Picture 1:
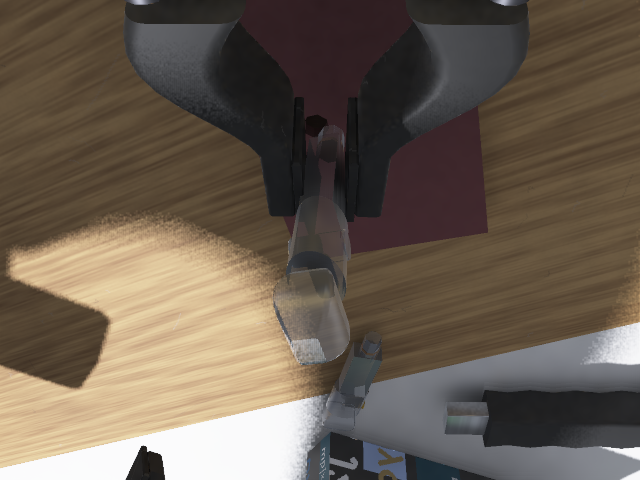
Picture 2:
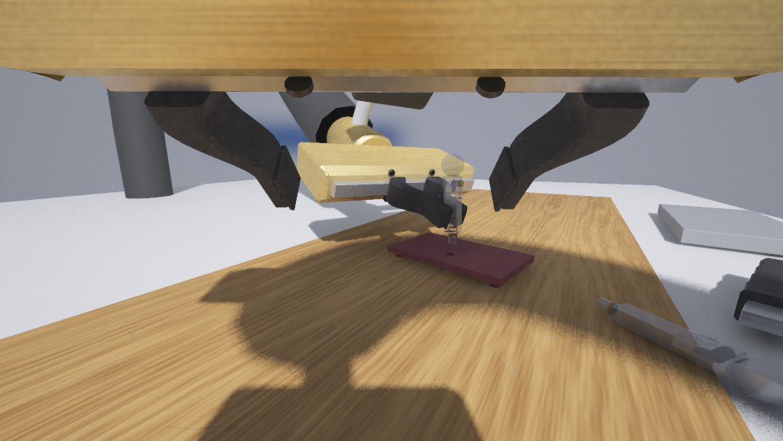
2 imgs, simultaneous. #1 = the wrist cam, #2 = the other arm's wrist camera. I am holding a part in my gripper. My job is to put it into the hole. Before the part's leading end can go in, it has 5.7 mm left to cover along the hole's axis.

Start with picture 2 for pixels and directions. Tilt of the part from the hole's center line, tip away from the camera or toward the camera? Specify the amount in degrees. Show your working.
If it were straight, the part would be seen about 73° from end-on
It's seen about 73° from end-on
Its tail end leans 73 - 73 = 0°
Answer: 0°

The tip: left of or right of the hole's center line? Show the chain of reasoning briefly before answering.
Tip at (452, 243), hole at (449, 254)
Gap along the axis ≈ 5.7 mm
Pushed straight in, it lands at (452, 252)
Its miss has a component of 2.5 px right
Scale that way ≈ 1.71 px/mm
Offset = 2.5 / 1.71 = 1.5 mm
Answer: Right

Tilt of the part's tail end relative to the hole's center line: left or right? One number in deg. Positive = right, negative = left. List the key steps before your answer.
Tip at (452, 243)
50 mm back along its center line: (452, 157)
If it were straight, that would be at (456, 157)
The difference has a component of 4.0 px left
At about 1.82 px/mm, that's 4.0 / 1.82 = 2.2 mm
Its tail end leans asin(2.2 / 50) = 3° that way, so its tip points right
Answer: -3

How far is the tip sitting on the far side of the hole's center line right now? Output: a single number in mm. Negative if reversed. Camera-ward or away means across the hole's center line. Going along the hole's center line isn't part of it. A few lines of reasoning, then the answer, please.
Picture 2: tip at (452, 243), hole at (449, 254)
Picture 1: tip at (331, 135), hole at (315, 126)
Let g be the gap along the axis, d the offset away from picture 2's camera, and s the offset to the right in picture 2
s ≈ 1.4 mm
In picture 2 it looks 6.5 mm out along the axis: 0.95 g + 0.32 d = 6.5
In picture 1 it looks 1.5 mm out along the axis: 0.53 g - 0.66 d + 0.54 s = 1.5
Solving: g = 5.7 mm, d = 3.4 mm
Answer: 3.4
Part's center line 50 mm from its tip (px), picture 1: (310, 337)
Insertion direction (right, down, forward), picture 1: [0.04, -0.68, 0.73]
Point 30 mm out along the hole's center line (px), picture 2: (452, 204)
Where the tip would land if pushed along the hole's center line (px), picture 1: (332, 120)

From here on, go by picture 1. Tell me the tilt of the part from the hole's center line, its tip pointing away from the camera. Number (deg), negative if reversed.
2

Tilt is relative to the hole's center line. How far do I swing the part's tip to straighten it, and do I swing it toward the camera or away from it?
2°, toward the camera

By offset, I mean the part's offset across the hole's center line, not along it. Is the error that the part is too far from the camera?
No

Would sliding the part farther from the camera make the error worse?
No

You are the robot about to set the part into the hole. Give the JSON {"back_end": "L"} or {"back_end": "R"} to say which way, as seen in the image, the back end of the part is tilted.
{"back_end": "L"}

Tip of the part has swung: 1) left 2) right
2
